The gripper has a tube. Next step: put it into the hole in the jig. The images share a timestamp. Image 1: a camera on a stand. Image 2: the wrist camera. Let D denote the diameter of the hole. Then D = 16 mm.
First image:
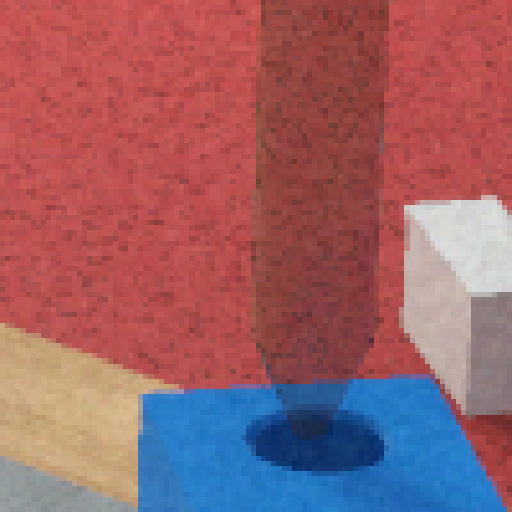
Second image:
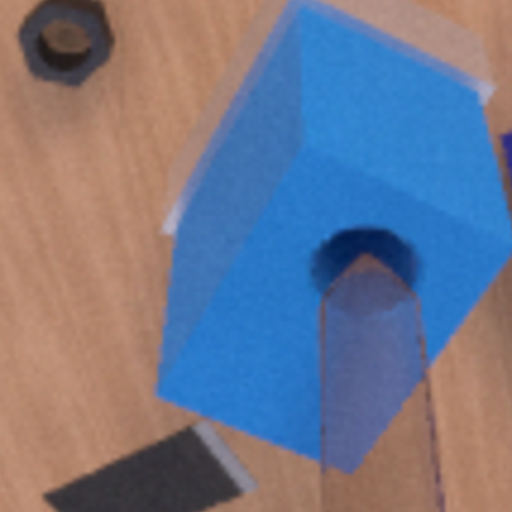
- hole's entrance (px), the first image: (319, 439)
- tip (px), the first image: (309, 432)
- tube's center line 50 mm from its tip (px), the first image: (323, 45)
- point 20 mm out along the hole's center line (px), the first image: (324, 288)
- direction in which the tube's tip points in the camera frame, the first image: [-0.07, 0.87, 0.48]
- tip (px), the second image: (365, 264)
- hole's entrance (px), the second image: (364, 275)
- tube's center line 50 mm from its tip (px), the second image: (382, 481)
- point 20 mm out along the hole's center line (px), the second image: (370, 352)
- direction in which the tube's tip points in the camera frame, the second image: [0.00, -0.69, 0.72]
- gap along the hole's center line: 0.1 mm
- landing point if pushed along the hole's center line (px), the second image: (365, 264)
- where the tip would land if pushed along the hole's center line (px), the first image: (309, 433)

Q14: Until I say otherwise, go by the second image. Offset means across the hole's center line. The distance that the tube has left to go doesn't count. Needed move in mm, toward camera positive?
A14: -2.0 mm

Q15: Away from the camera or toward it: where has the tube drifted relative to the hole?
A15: Toward it
